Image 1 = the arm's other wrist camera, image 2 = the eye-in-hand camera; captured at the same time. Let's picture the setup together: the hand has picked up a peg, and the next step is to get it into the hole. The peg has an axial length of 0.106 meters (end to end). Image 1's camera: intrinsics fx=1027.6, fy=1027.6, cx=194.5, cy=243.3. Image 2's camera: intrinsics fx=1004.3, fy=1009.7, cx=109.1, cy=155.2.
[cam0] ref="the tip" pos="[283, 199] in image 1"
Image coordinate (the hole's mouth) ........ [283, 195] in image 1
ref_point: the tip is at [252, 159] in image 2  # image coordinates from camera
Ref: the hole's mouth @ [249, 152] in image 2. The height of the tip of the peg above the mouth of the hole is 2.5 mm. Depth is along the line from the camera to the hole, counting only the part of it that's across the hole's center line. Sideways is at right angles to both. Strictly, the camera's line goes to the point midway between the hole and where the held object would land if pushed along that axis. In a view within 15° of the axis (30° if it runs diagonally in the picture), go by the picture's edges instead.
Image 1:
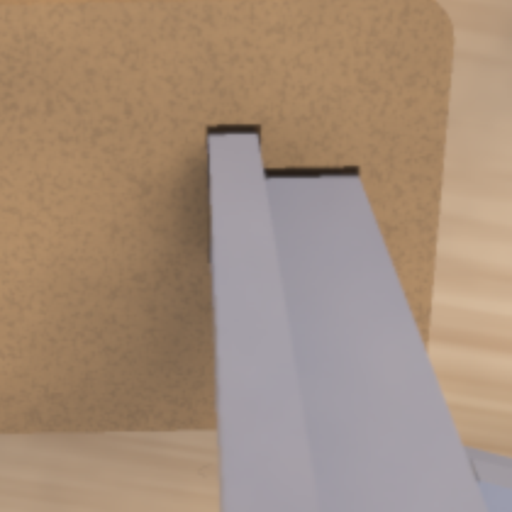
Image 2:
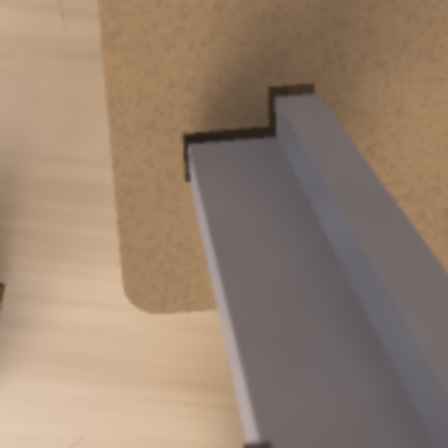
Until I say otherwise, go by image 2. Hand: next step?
It's lined up and straight, so slide it straight in.
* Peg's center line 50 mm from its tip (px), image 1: [321, 394]
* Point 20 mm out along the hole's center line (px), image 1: [294, 255]
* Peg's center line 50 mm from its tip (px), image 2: [310, 297]
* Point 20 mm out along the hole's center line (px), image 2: [268, 195]
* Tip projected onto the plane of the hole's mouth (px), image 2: [250, 154]
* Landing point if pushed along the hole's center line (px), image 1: [281, 193]
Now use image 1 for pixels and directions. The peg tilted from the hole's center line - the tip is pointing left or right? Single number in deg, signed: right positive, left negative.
0
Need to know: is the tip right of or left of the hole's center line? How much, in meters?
0.000 m
